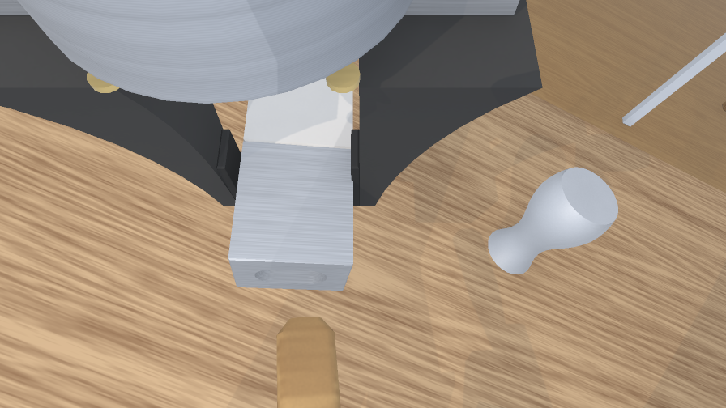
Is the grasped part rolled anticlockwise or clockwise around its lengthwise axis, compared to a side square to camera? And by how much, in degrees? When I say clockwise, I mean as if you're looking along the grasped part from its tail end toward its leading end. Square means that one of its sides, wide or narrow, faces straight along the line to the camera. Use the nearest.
7° clockwise
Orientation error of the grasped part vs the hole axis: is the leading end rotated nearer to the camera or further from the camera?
Further
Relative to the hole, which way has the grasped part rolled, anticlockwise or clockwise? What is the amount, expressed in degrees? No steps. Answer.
4° clockwise
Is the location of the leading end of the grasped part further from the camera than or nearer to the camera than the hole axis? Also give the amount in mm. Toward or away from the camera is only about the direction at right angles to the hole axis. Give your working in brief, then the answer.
Leading end at (305, 320), hole at (291, 276)
Gap along the axis ≈ 11.3 mm
Pushed straight in, it lands at (307, 279)
Its miss has a component of 2.4 px further from the camera
Scale that way ≈ 1.16 px/mm
Offset = 2.4 / 1.16 = 2.1 mm
Answer: 2.1 mm further
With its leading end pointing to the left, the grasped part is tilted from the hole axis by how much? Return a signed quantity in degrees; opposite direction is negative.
5
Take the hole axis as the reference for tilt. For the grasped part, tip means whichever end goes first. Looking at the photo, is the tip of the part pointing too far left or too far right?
It's pointing too far left.
